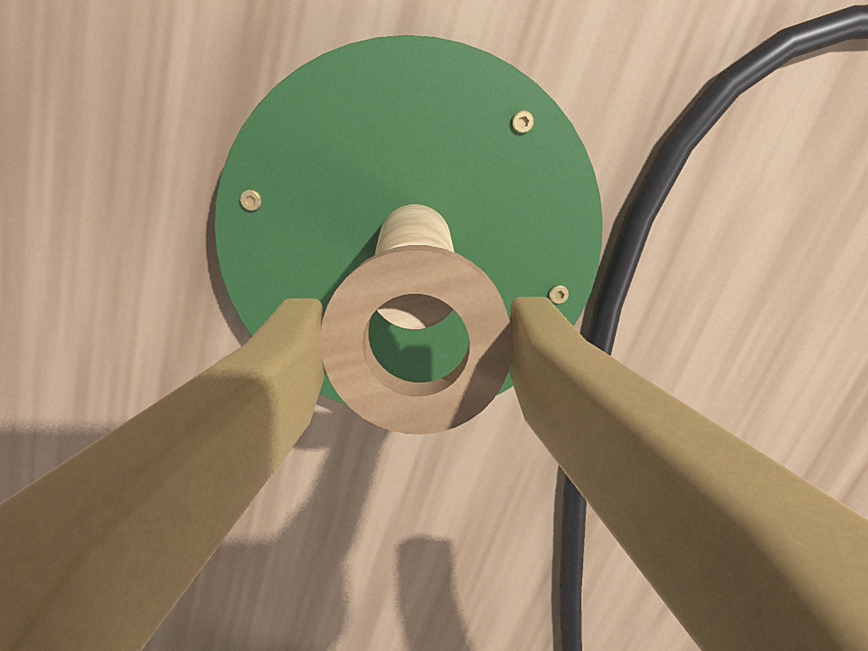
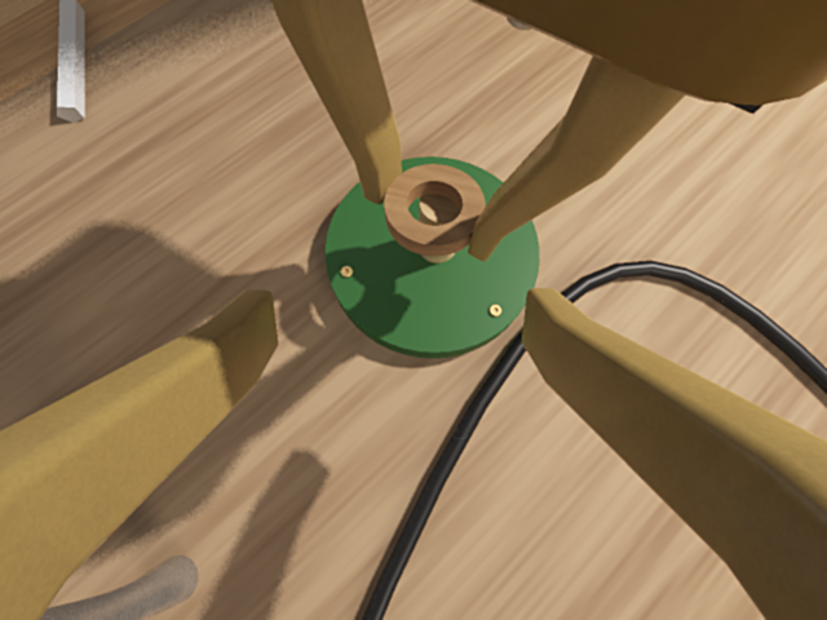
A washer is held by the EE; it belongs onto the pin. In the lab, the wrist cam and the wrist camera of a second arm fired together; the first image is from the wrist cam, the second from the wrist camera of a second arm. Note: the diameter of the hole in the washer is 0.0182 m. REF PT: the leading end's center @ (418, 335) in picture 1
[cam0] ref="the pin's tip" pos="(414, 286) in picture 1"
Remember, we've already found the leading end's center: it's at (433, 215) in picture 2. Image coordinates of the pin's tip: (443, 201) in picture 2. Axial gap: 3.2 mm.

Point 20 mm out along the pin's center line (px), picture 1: (414, 329)
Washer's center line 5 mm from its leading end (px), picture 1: (416, 343)
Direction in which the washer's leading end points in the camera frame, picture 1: [0.04, -0.27, 0.96]
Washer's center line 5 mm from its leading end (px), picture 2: (434, 206)
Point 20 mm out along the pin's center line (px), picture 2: (448, 167)
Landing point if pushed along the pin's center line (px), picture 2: (433, 220)
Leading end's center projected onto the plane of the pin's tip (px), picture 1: (418, 328)
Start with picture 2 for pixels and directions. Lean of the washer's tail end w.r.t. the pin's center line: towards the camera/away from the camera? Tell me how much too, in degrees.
Away, 8°
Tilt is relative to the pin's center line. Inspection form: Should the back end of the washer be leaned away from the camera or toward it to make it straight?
The back end should be leaned 8° toward the camera.
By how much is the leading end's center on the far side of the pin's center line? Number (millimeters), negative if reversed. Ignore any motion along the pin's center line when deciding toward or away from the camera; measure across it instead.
-7.6
